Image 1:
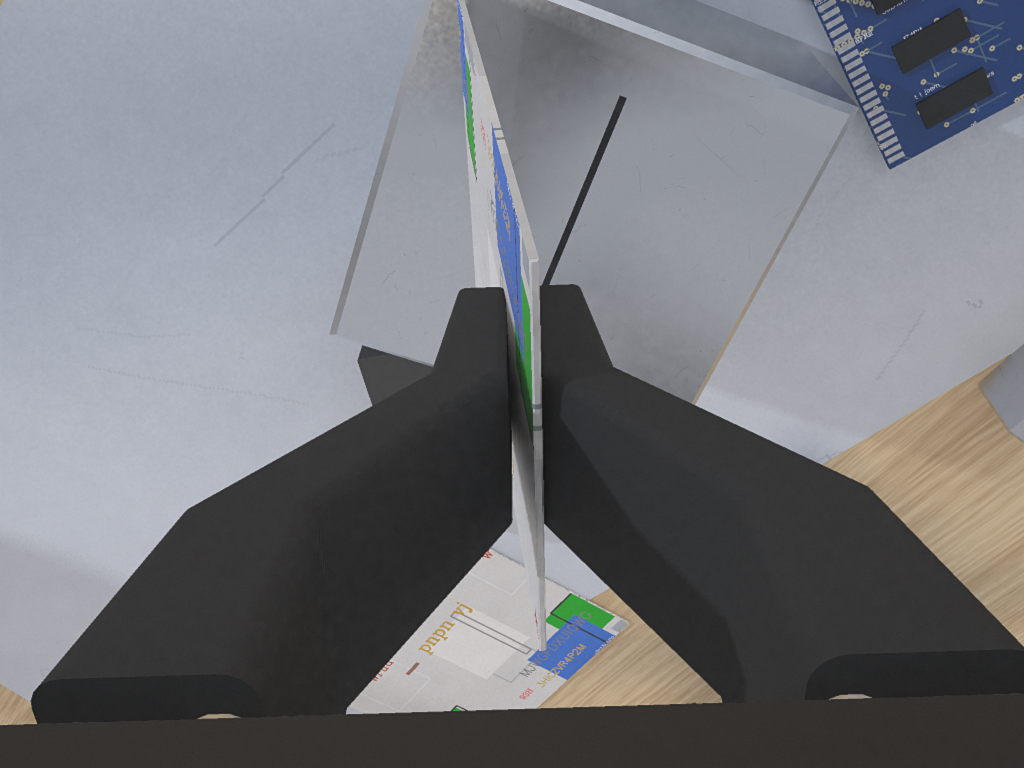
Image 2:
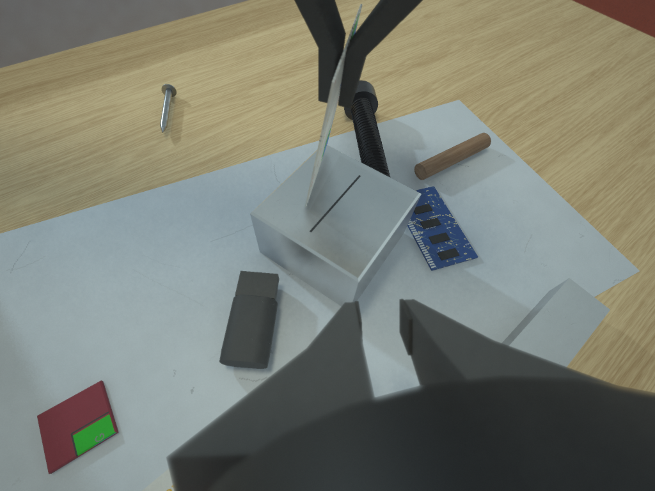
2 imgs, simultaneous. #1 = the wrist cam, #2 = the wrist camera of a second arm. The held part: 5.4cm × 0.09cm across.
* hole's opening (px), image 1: x=566, y=234
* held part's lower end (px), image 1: x=469, y=154
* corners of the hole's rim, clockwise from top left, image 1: x=617, y=100, x=624, y=103, x=522, y=350, x=515, y=348
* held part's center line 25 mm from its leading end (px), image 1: x=483, y=220
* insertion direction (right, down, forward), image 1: [0.03, -0.55, 0.84]
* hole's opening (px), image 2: x=336, y=202
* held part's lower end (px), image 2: x=316, y=172
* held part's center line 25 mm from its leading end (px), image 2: x=323, y=145
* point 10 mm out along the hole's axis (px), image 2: x=337, y=191
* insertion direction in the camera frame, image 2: [-0.05, 0.52, 0.85]
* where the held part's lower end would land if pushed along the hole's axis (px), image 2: x=316, y=176
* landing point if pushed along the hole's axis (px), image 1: x=470, y=148
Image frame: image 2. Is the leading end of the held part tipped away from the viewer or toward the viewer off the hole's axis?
away
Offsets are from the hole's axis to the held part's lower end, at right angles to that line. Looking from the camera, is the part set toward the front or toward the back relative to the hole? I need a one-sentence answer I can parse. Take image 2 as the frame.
It is set toward the back.
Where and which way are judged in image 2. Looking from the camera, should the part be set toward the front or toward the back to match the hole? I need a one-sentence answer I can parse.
It should be set toward the front.
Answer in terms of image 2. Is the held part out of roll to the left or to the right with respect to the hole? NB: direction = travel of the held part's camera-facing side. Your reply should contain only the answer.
right
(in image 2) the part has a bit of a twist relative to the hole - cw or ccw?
ccw
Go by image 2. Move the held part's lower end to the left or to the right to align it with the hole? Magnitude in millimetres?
right, 13 mm
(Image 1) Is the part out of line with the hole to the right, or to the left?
left
